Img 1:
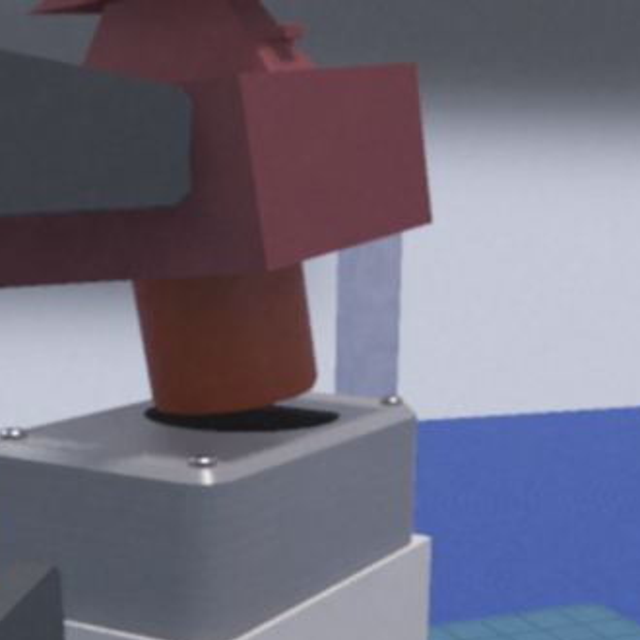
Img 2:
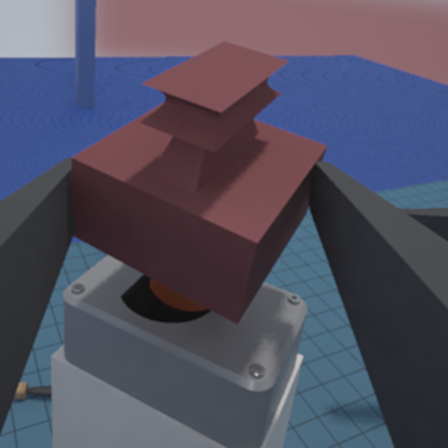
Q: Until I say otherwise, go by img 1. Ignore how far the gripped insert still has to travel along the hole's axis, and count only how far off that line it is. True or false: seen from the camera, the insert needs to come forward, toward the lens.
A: False
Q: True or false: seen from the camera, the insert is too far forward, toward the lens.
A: True
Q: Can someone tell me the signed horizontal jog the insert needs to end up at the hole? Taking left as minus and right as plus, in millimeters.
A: +1.1 mm
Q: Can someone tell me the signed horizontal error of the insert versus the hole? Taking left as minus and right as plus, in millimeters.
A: -1.1 mm
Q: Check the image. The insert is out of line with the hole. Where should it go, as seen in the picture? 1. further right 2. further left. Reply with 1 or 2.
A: 1
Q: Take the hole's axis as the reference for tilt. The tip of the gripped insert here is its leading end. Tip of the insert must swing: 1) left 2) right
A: 1
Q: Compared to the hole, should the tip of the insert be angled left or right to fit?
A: Left.
